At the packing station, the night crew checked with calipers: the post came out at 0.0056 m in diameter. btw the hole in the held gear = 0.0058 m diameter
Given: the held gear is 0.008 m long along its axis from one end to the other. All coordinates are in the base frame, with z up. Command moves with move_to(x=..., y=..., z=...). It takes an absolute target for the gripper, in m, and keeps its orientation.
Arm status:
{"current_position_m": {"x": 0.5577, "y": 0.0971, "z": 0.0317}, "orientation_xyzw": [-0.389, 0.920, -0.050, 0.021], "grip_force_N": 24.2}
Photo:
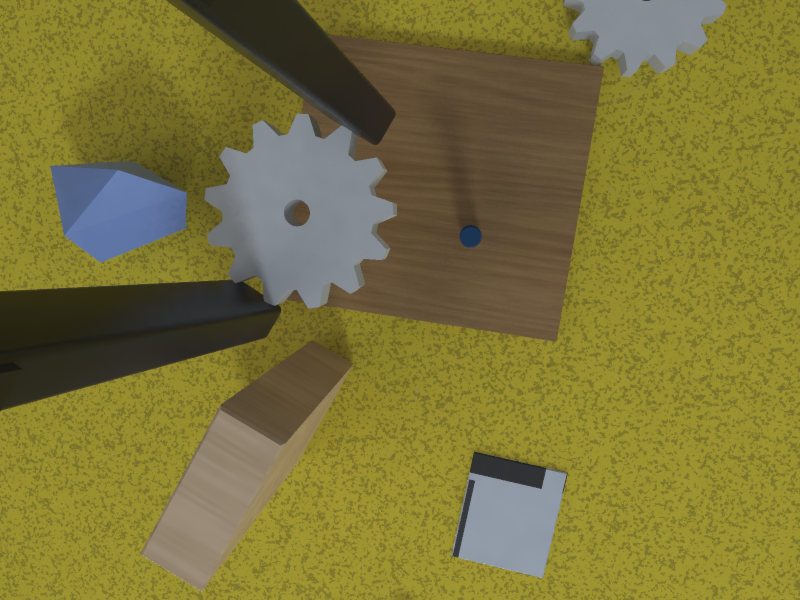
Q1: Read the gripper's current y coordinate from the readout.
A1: 0.0971

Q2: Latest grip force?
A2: 24.2 N
